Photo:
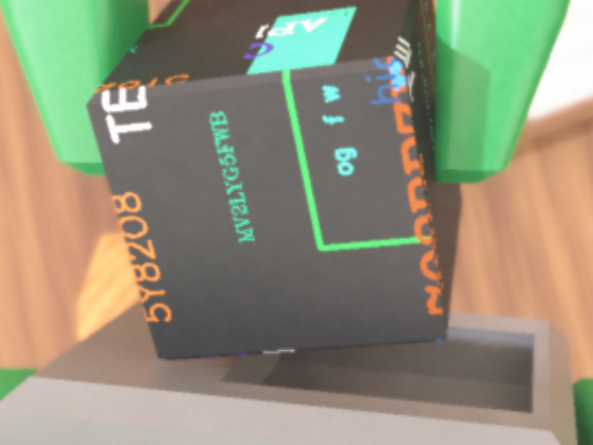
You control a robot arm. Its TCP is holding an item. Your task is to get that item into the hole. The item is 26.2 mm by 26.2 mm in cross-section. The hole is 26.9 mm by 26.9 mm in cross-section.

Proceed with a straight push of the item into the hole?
No. Swing the item's rear end 12.4° right and 17.4° to the far side, pivoting on its leading end. Move the item 7.0 mm right and 3.1 mm to the near side. Then slide it straight in.

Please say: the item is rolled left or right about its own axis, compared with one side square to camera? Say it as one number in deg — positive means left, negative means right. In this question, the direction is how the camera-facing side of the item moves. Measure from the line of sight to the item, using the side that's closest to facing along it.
+14.4

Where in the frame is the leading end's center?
(322, 280)

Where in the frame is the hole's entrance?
(391, 355)

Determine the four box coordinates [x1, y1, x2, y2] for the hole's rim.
[218, 310, 534, 413]

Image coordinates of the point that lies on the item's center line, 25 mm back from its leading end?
(271, 36)

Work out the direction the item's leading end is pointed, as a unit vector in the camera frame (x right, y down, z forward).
[0.18, 0.88, 0.44]
